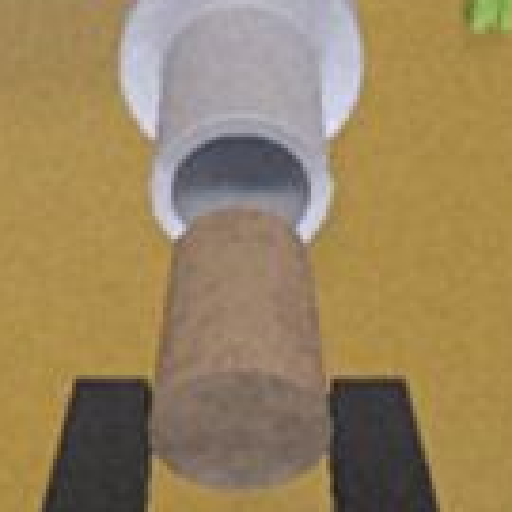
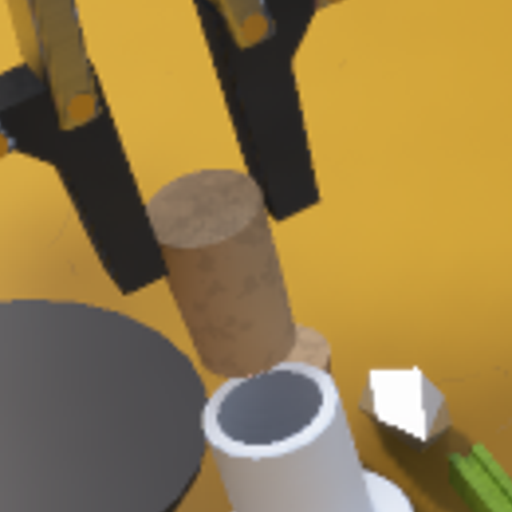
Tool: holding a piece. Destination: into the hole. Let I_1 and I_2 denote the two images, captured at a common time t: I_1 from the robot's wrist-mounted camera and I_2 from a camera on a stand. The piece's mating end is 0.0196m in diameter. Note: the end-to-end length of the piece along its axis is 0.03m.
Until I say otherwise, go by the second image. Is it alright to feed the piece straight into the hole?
Yes. It's lined up and straight, so slide it straight in.
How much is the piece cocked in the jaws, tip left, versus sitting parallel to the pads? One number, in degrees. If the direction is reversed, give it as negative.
0
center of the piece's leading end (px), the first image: [240, 262]
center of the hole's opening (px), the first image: [240, 194]
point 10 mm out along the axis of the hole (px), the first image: [240, 238]
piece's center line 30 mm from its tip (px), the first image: [240, 433]
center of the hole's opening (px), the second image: [269, 407]
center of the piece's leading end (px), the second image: [247, 343]
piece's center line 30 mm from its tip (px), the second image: [202, 208]
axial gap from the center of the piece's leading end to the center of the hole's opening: 15 mm
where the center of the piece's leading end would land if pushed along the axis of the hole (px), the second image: [269, 407]
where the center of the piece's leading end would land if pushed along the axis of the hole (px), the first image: [240, 194]
